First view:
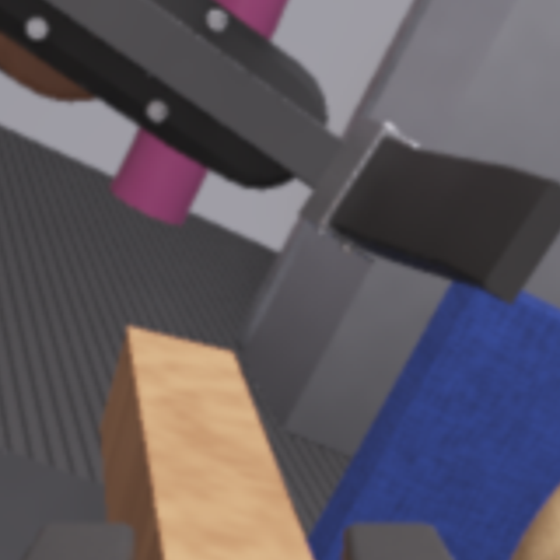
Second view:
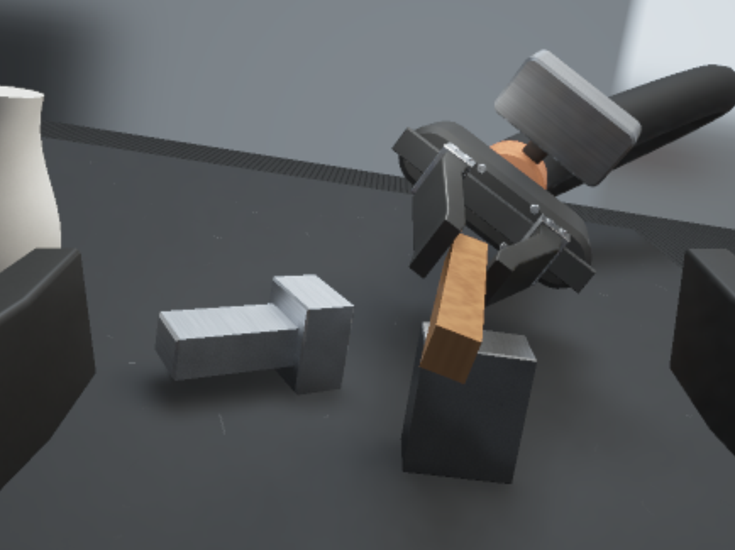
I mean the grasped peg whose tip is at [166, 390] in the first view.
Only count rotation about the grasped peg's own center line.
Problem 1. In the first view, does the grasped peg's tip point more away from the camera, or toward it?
away
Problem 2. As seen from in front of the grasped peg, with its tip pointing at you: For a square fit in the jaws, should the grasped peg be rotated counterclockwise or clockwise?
clockwise
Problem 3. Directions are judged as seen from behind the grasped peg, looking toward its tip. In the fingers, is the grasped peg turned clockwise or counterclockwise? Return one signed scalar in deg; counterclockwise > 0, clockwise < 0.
-16
